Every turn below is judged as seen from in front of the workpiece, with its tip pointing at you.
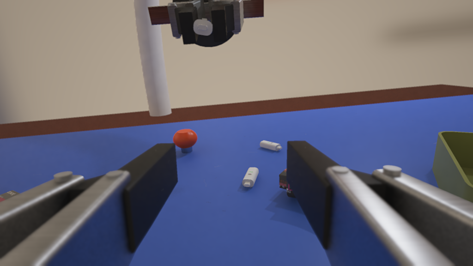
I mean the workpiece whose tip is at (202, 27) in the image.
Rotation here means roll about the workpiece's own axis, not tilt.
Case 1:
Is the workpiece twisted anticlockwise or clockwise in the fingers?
Clockwise
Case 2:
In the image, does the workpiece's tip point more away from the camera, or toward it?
Toward
